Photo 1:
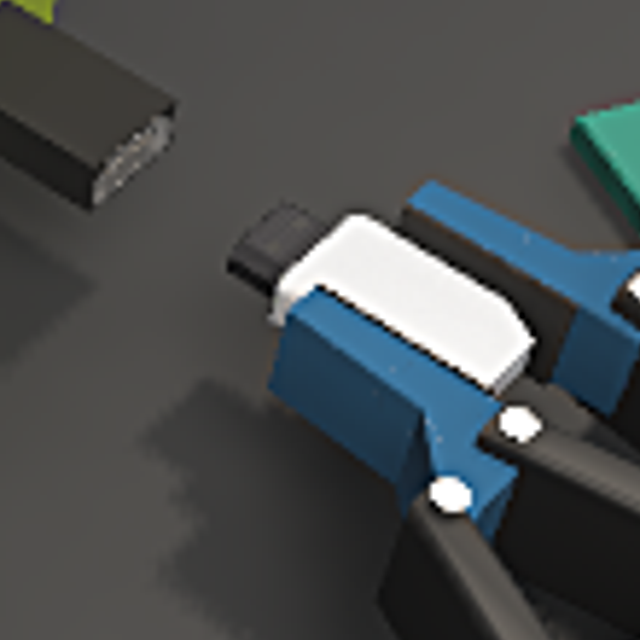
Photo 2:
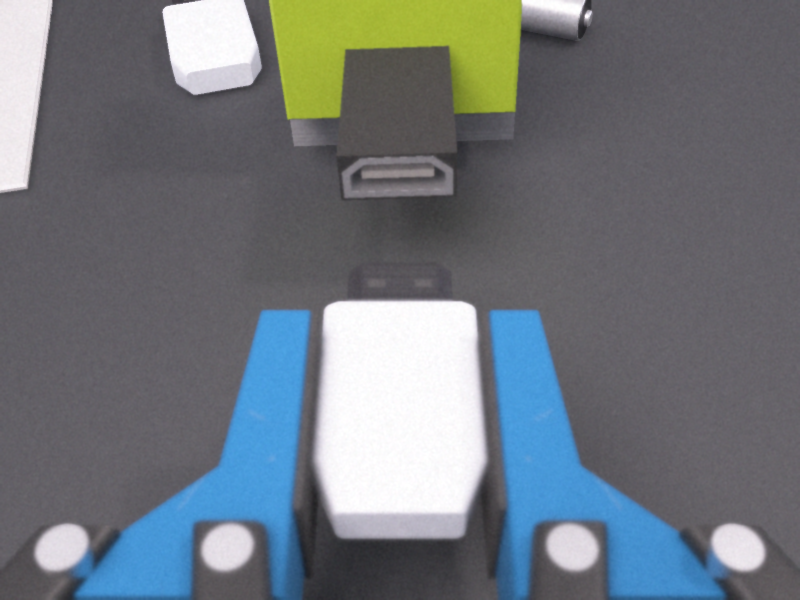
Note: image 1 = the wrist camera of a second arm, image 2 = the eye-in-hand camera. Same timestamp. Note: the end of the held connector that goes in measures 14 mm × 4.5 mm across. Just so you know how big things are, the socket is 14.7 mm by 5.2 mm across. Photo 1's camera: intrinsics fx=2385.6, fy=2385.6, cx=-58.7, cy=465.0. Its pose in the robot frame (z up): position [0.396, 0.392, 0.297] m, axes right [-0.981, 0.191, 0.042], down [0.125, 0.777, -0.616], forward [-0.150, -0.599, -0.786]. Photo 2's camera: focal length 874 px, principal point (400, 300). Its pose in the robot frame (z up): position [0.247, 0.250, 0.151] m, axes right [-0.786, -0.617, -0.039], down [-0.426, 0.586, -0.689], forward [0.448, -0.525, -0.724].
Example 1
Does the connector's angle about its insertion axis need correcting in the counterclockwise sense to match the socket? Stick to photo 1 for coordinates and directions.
Yes.
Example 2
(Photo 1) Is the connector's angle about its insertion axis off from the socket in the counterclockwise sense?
No.
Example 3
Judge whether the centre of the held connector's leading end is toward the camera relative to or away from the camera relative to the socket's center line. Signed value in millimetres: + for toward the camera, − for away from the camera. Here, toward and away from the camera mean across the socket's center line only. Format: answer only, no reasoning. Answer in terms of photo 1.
0
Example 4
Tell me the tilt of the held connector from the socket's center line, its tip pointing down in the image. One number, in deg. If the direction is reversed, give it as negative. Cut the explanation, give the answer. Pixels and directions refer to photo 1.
0
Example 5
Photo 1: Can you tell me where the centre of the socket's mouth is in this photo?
(133, 156)
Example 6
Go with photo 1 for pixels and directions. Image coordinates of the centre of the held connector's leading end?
(258, 231)
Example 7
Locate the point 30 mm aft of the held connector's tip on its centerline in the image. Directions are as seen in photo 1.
(445, 347)
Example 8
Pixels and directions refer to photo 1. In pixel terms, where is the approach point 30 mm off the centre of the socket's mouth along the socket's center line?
(311, 266)
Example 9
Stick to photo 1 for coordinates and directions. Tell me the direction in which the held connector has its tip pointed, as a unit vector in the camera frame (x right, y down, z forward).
[-0.76, -0.53, 0.38]
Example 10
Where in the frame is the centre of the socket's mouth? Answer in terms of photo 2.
(397, 177)
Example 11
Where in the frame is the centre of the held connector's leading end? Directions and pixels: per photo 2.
(399, 272)
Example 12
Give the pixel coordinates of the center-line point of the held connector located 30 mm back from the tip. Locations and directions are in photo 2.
(399, 457)
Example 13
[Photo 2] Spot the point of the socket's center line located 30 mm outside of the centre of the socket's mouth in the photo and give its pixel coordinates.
(397, 321)
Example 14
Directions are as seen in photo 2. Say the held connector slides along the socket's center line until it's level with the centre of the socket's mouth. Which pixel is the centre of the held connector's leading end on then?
(399, 177)
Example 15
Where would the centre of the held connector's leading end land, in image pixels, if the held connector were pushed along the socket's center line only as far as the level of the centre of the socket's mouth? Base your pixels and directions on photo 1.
(134, 155)
